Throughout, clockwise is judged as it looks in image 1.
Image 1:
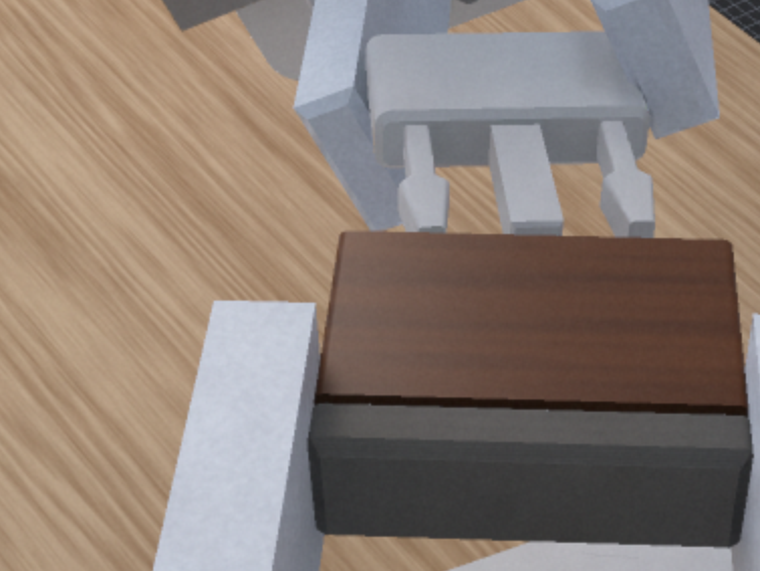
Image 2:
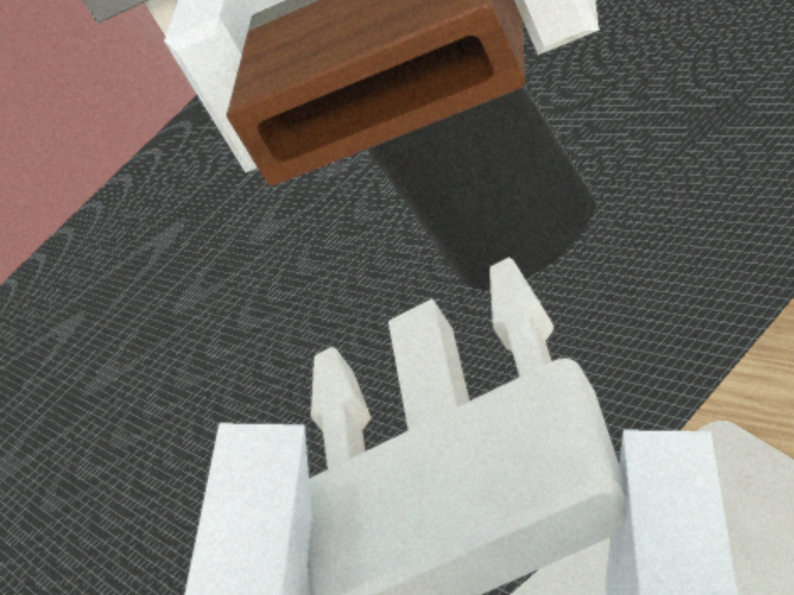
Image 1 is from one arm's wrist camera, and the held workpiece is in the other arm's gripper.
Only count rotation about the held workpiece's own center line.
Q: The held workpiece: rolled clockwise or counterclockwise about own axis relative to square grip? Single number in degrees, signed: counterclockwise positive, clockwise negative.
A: -27
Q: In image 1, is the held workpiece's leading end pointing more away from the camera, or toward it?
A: Toward
